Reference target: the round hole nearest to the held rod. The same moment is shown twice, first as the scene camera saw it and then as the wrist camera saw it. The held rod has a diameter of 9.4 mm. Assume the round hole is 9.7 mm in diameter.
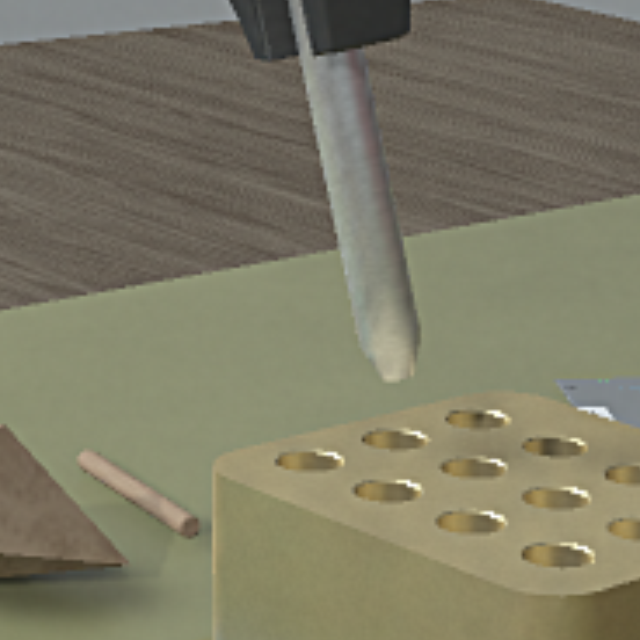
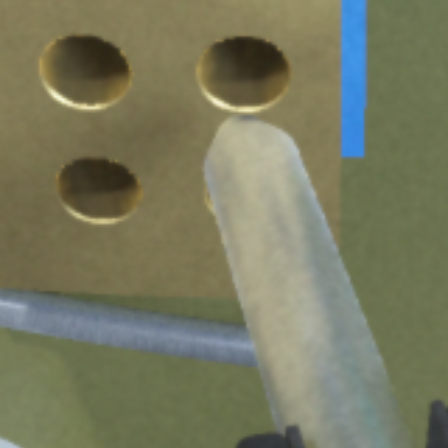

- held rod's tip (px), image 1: x=398, y=377
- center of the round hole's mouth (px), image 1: x=395, y=439
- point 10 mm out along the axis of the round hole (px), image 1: x=396, y=376
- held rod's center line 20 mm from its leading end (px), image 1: x=371, y=247
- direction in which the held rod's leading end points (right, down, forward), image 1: [0.16, 0.94, 0.28]
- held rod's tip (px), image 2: x=240, y=133
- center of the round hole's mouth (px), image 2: x=244, y=74
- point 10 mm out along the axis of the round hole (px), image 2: x=238, y=131
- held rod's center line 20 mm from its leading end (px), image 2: x=280, y=250
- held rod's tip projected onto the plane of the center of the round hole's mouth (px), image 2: x=246, y=78
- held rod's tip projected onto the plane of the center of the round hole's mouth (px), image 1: x=397, y=438
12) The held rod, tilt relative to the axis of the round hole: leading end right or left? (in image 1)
right
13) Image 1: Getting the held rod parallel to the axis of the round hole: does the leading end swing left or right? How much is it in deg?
13° left
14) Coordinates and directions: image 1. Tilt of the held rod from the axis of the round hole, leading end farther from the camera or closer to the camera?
closer
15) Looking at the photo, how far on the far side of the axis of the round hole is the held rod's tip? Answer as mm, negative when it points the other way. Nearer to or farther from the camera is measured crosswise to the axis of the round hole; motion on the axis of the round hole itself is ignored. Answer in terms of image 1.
0.6
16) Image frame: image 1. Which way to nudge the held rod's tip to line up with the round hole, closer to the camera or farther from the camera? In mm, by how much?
0.6 mm closer
